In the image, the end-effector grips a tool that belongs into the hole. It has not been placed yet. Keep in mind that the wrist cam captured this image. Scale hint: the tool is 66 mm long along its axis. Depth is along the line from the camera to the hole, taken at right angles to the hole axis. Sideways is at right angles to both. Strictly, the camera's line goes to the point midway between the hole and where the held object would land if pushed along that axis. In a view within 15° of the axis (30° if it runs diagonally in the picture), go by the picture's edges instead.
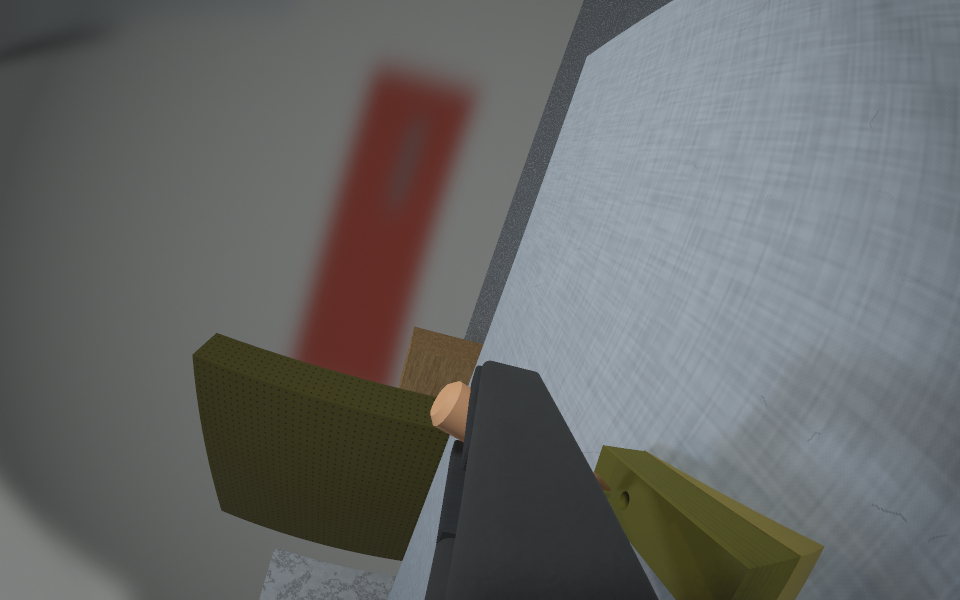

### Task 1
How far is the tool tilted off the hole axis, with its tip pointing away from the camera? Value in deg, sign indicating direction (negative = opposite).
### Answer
18
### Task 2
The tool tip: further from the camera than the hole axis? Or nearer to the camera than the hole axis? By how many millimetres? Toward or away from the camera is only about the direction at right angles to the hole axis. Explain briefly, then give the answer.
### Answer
Tip at (610, 489), hole at (624, 500)
Gap along the axis ≈ 2.2 mm
Pushed straight in, it lands at (615, 490)
Its miss has a component of 9.9 px further from the camera
Scale that way ≈ 1.48 px/mm
Offset = 9.9 / 1.48 = 6.7 mm
Answer: further, 6.7 mm
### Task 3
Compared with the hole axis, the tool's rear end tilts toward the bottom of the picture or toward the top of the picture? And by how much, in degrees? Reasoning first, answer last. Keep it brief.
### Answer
Tip at (610, 489)
50 mm back along its center line: (490, 428)
If it were straight, that would be at (463, 465)
The difference has a component of 38.3 px toward the top of the picture
At about 3.38 px/mm, that's 38.3 / 3.38 = 11.3 mm
Its rear end leans asin(11.3 / 50) = 13° that way, so its tip points toward the bottom of the picture
Answer: up, 13°
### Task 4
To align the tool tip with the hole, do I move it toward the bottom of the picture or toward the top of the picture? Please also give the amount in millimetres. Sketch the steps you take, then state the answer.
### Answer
Tip at (610, 489), hole at (624, 500)
Gap along the axis ≈ 2.2 mm
Pushed straight in, it lands at (615, 490)
Its miss has a component of 10.1 px toward the top of the picture
Scale that way ≈ 2.95 px/mm
Offset = 10.1 / 2.95 = 3.4 mm
Answer: down, 3.4 mm
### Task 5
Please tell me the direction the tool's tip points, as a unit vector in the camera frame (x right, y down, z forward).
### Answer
[0.80, 0.56, 0.21]
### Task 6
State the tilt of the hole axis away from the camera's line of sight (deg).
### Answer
59°
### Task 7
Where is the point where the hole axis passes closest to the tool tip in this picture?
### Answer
(618, 500)
